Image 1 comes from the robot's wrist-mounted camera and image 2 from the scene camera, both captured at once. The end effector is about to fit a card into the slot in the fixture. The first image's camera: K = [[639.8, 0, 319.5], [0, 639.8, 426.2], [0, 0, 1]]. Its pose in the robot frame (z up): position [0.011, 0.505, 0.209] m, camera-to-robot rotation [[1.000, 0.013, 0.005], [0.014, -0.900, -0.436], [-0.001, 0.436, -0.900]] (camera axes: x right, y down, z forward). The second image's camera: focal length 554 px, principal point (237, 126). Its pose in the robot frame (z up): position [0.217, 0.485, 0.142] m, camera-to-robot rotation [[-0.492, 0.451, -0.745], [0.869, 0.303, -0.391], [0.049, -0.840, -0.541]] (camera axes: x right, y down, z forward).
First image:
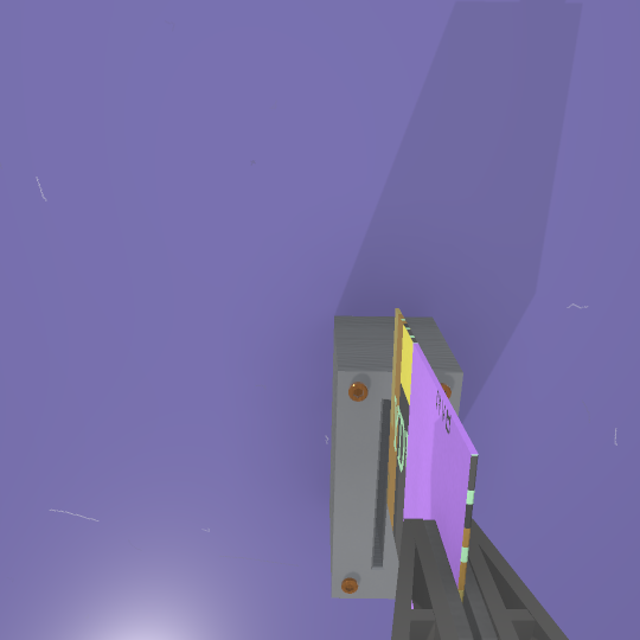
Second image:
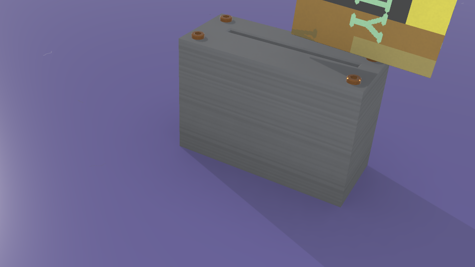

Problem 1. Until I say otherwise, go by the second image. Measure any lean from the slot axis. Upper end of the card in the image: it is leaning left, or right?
right

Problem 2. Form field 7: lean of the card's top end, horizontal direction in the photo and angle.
Right, 3°

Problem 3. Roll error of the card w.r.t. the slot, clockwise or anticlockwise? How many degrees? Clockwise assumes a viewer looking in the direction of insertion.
anticlockwise, 1°

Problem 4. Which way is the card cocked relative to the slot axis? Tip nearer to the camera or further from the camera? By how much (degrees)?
further, 1°

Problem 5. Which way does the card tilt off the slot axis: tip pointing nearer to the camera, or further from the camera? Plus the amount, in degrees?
further, 1°

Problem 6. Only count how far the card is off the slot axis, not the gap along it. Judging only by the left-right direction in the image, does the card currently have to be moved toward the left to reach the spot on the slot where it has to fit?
Yes

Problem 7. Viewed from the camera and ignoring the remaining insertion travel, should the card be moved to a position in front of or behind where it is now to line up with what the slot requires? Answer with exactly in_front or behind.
behind

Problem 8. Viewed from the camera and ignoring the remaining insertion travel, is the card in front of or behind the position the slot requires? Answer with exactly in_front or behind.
in_front
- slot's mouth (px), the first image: (383, 490)
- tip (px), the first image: (392, 410)
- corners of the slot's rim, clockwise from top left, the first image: (383, 400), (394, 400), (382, 568), (373, 568)
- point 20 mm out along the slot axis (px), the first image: (389, 530)
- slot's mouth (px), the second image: (290, 46)
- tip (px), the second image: (357, 54)
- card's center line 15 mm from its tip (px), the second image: (367, 17)
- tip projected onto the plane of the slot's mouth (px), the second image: (355, 65)
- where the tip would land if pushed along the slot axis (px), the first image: (390, 403)

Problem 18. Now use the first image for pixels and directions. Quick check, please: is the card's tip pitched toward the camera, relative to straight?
No

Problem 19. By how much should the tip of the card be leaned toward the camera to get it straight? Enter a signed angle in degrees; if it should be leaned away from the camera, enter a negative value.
3°
